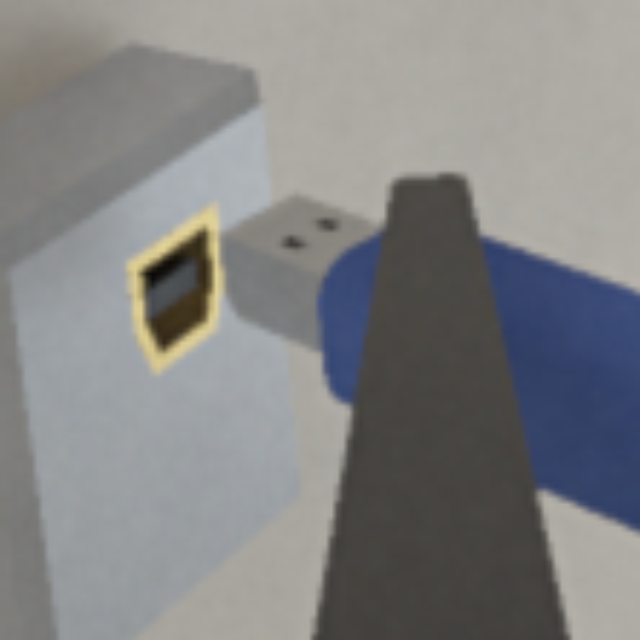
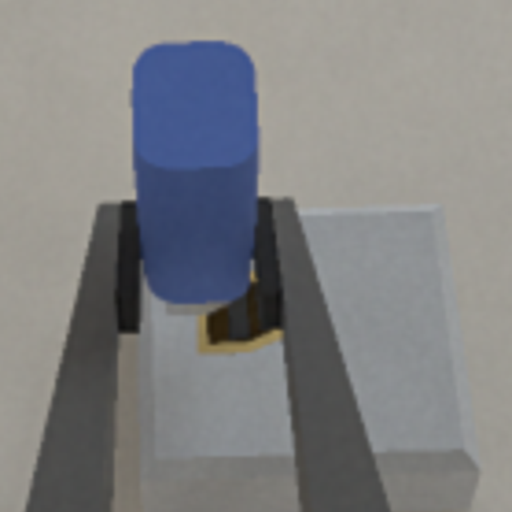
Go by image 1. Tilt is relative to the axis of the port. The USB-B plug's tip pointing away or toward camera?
away
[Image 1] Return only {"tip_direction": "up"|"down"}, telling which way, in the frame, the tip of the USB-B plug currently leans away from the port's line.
{"tip_direction": "up"}
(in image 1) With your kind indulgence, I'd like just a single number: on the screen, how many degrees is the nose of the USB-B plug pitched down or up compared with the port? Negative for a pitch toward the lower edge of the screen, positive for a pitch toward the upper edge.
+5°
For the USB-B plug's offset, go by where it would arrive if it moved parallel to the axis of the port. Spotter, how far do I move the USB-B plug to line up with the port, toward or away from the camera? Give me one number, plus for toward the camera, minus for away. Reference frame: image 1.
-2.7 mm
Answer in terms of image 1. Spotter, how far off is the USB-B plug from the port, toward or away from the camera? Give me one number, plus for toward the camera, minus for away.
+2.7 mm
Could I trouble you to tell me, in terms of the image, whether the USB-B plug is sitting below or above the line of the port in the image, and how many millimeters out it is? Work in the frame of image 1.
Above, 4.0 mm
